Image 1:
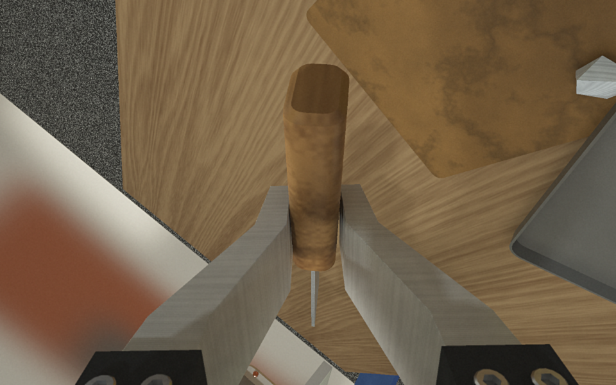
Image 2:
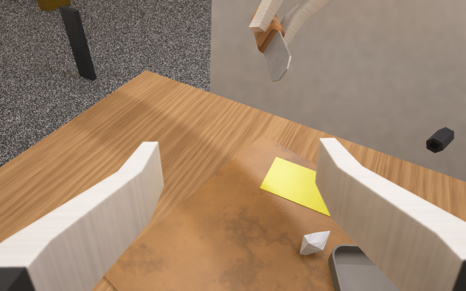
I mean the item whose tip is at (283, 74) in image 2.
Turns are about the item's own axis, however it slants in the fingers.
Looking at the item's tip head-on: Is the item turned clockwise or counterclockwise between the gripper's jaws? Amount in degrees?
6.6° counterclockwise

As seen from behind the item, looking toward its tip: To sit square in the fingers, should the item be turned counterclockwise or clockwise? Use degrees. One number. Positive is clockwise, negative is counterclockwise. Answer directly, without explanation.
-6.6

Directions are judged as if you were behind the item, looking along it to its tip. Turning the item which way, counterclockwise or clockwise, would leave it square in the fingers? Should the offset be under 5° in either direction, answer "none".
Counterclockwise

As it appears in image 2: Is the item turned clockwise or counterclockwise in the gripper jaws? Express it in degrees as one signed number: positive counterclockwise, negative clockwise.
6.6
